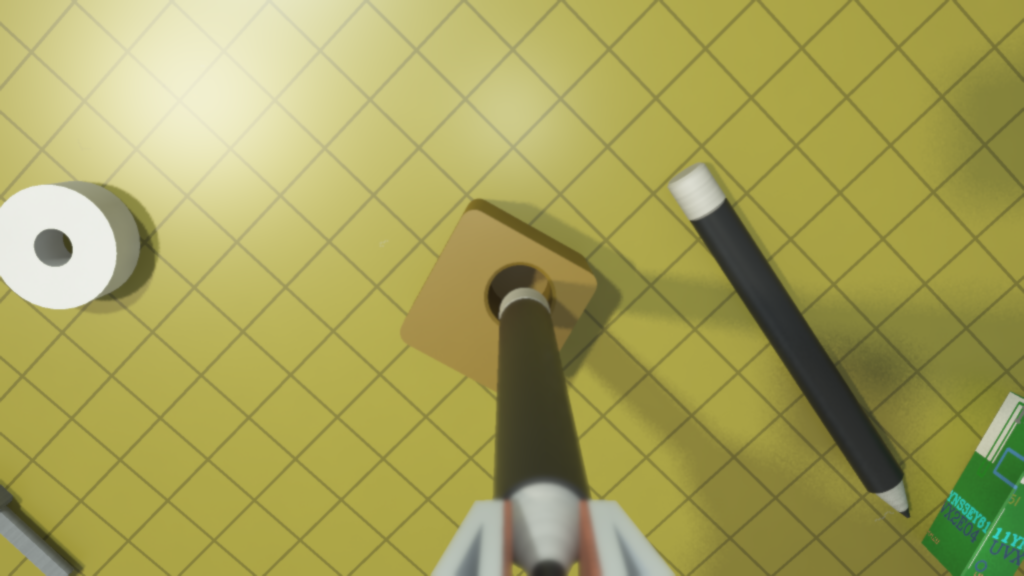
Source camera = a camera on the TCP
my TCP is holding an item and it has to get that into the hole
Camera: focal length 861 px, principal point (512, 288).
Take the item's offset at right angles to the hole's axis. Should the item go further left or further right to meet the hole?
left
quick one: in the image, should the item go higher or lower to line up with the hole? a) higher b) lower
a
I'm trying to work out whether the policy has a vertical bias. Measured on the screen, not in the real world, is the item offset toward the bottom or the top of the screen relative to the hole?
Bottom
